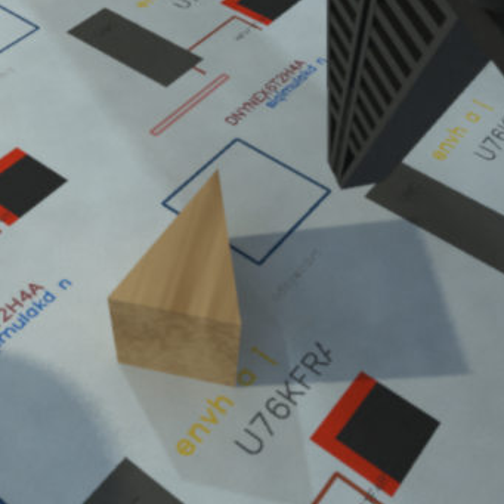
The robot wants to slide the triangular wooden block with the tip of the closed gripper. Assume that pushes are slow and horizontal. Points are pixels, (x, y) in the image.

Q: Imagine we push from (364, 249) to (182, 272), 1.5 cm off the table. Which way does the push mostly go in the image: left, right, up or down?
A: left

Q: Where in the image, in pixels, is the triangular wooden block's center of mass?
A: (190, 294)

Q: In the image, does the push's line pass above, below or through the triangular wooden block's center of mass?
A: Above it

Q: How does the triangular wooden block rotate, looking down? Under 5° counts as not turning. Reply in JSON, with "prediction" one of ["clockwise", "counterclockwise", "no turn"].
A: {"prediction": "counterclockwise"}
